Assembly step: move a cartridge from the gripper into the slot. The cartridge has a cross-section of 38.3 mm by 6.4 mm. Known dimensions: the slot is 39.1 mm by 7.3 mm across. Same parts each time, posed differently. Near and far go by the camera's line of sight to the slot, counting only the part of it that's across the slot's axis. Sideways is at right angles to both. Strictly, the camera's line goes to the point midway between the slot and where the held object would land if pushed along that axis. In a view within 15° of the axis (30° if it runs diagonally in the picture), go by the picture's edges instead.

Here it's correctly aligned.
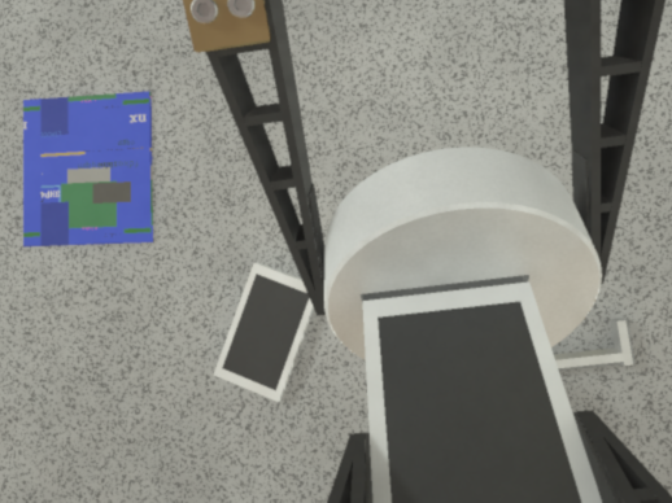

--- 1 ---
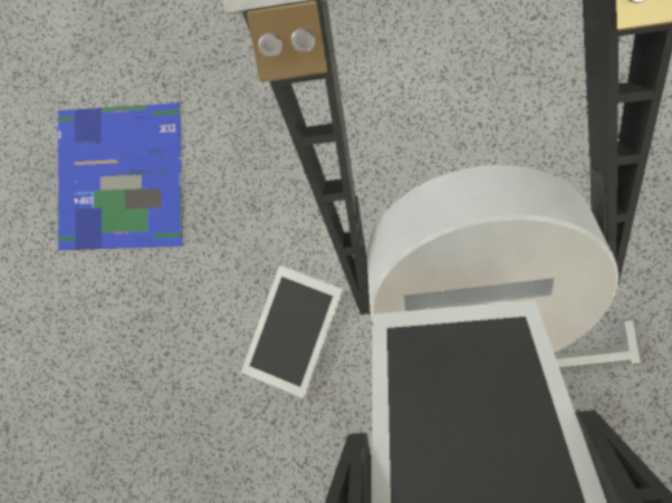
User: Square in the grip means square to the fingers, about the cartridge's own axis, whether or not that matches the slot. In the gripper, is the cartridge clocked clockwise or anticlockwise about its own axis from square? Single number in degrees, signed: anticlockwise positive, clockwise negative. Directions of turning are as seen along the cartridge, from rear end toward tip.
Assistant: 0

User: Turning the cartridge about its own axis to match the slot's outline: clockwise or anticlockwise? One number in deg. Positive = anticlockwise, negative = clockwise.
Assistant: 0

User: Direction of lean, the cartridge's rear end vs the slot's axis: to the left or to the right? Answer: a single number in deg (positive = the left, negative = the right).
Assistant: +1

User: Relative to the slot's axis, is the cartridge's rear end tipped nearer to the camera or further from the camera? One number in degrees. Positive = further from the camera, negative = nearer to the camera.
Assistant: -11
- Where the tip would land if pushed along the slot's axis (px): (445, 277)

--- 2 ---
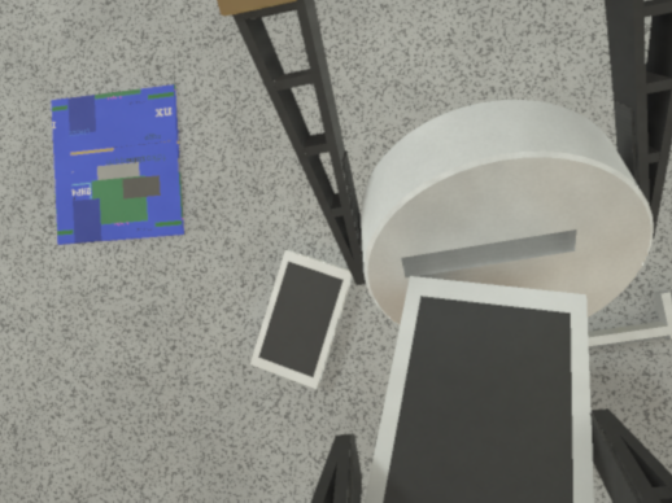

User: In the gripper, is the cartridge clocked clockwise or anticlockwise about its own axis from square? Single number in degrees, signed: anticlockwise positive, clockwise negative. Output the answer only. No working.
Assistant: +1

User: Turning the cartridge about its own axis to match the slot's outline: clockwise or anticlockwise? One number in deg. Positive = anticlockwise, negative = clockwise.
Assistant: +3

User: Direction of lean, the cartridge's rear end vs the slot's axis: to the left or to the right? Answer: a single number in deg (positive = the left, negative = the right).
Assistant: +16

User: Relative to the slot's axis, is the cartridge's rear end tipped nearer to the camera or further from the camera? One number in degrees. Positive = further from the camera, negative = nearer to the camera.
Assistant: +2
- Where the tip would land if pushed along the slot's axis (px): (489, 272)

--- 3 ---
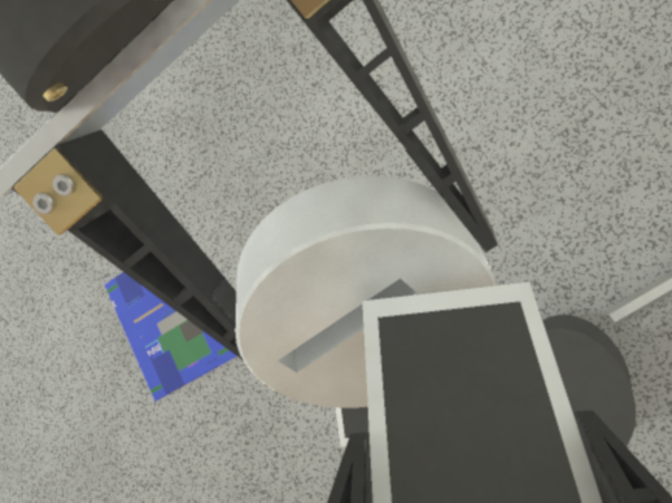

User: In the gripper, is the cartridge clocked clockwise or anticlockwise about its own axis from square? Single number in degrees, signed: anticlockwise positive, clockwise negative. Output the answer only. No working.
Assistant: 0

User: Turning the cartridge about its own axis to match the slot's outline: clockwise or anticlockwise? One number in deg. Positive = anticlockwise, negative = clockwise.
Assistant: +30

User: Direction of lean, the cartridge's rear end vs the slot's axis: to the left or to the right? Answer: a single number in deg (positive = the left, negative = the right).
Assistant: +8

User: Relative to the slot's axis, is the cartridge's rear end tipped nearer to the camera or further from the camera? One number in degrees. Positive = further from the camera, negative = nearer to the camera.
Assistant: +4
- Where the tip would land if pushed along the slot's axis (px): (440, 285)

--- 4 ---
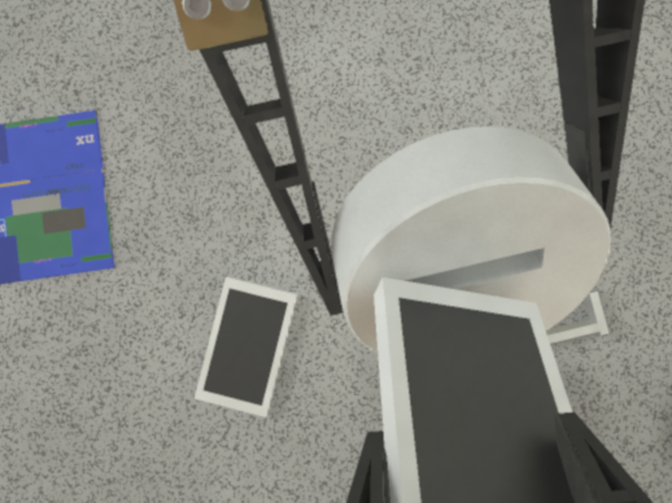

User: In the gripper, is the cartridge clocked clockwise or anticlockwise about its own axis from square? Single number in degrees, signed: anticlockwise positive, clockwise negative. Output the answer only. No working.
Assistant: -25

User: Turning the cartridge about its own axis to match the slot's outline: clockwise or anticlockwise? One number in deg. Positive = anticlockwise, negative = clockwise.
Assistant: +25

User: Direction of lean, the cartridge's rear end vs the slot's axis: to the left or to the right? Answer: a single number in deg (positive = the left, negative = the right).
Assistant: +8
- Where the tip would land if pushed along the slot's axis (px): (451, 288)

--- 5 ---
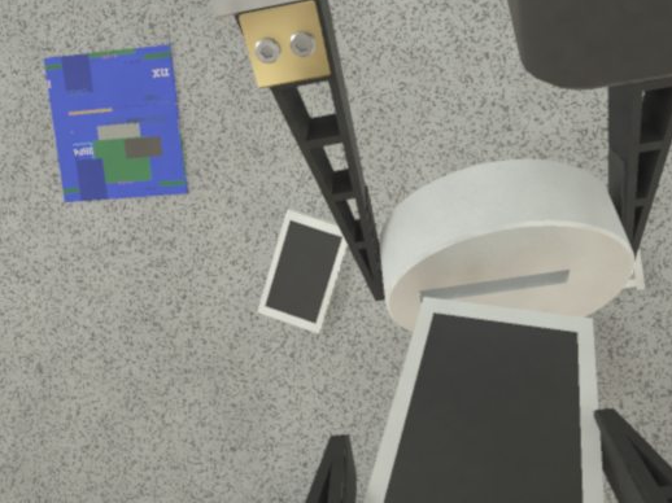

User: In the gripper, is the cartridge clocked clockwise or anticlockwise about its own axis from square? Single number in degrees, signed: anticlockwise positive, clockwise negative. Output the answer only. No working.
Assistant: -3

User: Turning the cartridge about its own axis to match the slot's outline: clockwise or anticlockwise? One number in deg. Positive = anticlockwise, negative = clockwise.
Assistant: +3

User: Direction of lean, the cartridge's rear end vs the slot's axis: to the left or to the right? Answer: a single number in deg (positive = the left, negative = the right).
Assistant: +14

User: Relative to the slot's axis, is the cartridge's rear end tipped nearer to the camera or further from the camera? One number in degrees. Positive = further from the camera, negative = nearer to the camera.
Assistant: -25
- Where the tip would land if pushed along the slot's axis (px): (492, 268)

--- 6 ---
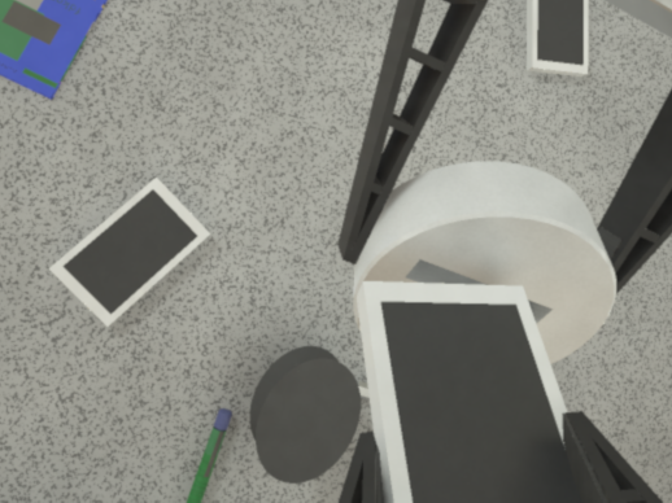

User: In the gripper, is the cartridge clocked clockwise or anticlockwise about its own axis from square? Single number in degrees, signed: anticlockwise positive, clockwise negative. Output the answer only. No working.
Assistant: -20

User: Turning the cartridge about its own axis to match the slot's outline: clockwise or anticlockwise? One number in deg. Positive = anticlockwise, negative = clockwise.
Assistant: -14

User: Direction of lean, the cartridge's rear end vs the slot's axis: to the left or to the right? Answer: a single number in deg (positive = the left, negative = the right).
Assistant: -6

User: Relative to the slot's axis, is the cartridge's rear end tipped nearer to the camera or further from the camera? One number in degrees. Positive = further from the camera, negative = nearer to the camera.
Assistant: +10
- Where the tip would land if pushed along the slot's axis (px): (437, 265)

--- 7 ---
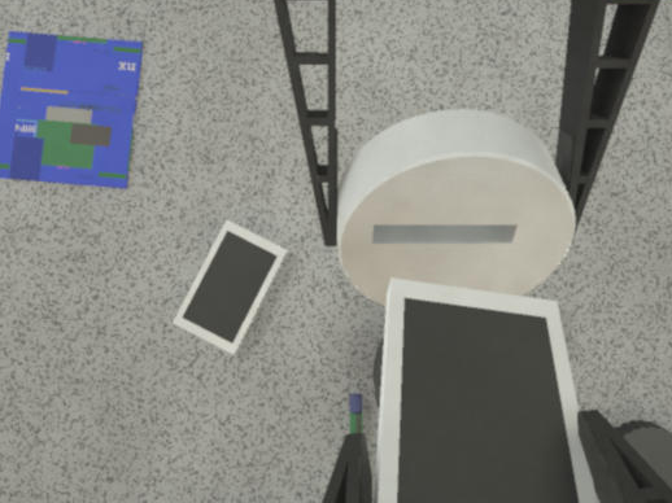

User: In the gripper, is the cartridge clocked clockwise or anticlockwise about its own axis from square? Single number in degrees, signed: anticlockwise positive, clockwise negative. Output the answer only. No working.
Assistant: -14

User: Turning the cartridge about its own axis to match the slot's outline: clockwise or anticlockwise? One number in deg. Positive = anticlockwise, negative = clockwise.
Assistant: +4

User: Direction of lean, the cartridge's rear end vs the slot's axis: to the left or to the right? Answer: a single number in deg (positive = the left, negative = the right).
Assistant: +7
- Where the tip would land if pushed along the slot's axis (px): (452, 217)
